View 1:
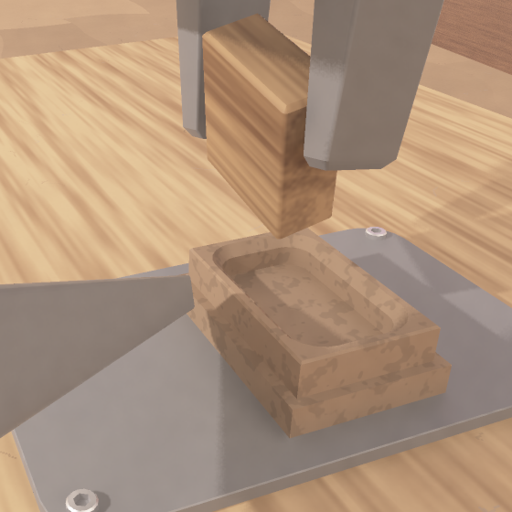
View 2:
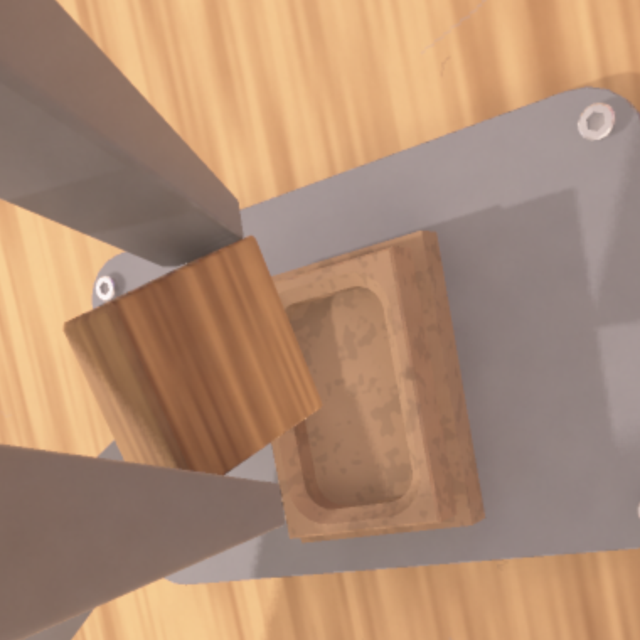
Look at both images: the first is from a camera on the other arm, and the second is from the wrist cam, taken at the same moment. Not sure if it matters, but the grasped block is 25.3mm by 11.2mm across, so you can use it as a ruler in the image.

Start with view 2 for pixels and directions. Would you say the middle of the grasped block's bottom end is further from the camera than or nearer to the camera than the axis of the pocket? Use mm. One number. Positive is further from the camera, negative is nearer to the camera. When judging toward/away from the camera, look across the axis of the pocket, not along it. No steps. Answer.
2

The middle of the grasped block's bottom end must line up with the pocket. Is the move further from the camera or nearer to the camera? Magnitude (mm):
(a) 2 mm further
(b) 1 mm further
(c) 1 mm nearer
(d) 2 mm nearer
d

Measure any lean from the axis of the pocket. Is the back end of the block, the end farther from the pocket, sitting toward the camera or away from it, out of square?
Away from it

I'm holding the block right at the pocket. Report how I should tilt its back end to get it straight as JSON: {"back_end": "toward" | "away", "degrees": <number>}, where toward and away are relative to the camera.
{"back_end": "toward", "degrees": 11}

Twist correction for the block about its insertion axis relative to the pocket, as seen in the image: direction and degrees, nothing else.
clockwise 3°

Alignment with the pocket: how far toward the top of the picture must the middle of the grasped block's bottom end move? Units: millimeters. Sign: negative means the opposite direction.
-12

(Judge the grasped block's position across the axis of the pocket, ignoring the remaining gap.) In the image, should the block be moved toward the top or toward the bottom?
Bottom

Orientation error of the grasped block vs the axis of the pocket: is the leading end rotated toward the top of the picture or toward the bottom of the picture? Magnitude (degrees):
17 degrees up

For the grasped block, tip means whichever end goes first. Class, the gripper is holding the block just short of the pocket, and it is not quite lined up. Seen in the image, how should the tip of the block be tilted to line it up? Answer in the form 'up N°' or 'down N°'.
down 17°

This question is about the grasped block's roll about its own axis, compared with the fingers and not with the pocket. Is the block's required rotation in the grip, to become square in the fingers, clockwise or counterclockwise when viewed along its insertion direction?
Counterclockwise

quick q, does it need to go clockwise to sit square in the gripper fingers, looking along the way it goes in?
no
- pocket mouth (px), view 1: (303, 283)
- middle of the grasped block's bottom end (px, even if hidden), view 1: (266, 188)
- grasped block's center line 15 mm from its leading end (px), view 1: (268, 123)
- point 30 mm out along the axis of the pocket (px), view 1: (320, 122)
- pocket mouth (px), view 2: (336, 403)
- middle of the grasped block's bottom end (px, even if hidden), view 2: (264, 329)
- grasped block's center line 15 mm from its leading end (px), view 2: (195, 370)
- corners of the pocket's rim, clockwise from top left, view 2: (264, 310), (372, 279), (412, 501), (303, 514)
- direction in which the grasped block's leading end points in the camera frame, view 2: [0.65, -0.48, 0.59]
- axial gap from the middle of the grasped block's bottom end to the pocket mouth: 14 mm
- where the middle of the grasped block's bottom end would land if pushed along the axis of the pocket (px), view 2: (312, 326)
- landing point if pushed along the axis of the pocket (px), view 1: (261, 254)
